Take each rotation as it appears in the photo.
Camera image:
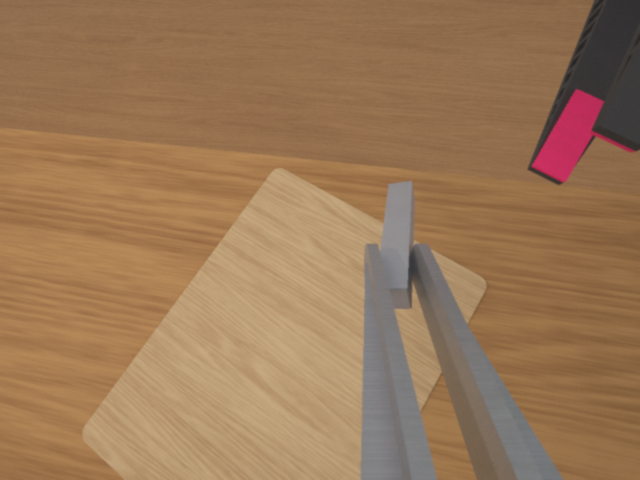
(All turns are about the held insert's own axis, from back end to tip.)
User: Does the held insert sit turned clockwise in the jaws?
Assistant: no
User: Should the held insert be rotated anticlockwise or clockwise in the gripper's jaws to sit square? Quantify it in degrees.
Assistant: 17° clockwise
